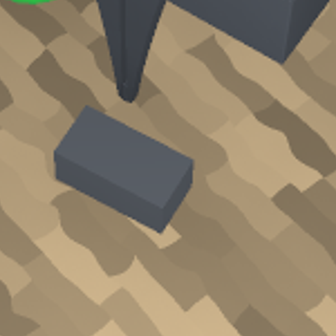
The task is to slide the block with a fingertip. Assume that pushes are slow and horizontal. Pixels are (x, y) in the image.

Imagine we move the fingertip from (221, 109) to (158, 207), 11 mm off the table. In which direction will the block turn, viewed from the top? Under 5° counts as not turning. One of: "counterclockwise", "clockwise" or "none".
clockwise
